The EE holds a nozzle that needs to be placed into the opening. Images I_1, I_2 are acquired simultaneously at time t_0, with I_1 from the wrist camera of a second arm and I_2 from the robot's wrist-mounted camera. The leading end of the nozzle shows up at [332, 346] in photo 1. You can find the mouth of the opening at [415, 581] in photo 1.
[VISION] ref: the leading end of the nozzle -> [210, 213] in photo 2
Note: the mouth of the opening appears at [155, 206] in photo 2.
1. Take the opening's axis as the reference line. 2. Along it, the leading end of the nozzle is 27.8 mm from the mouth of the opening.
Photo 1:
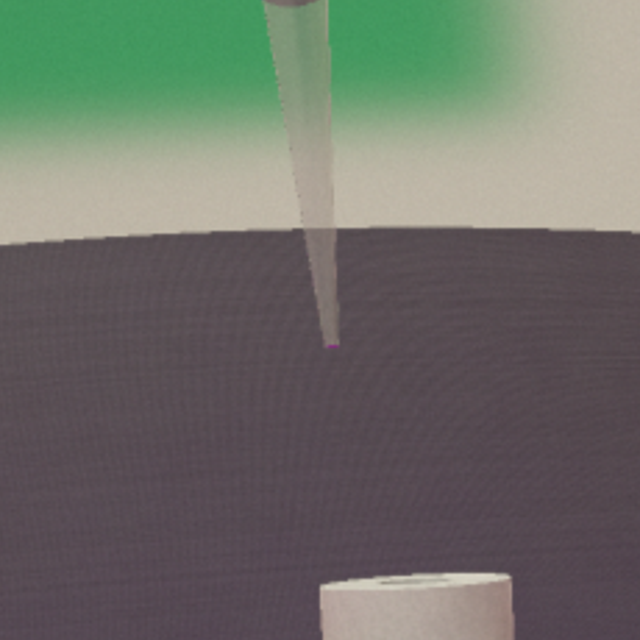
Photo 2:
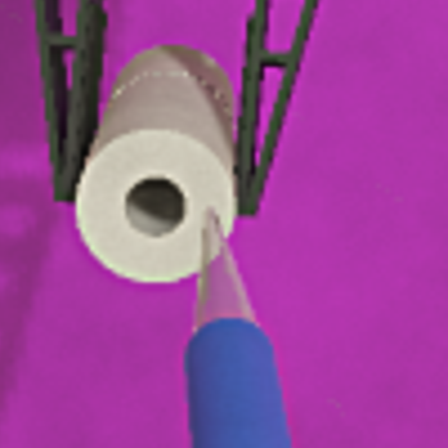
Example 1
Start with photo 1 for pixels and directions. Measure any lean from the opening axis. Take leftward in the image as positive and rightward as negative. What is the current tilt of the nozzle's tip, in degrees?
-3.2°

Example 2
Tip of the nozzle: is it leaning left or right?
Right.

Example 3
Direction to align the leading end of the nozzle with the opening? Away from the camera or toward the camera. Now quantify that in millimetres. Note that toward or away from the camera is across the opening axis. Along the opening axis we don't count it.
Away, 6.1 mm

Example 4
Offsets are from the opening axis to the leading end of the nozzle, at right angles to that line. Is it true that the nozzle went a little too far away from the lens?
No

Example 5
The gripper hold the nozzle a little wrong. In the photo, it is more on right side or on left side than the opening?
Left side

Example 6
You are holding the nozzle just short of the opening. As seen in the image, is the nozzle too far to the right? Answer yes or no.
No
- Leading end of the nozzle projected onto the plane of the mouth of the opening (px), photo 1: [345, 589]
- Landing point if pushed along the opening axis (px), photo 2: [212, 166]
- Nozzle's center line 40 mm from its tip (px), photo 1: [299, 36]

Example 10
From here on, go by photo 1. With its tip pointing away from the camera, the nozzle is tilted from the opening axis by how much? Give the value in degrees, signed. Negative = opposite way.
-5.0

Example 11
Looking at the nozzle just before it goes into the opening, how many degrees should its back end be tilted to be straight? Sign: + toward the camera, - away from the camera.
+5.0°
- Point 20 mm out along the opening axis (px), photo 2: [149, 242]
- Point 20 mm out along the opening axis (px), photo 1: [405, 414]
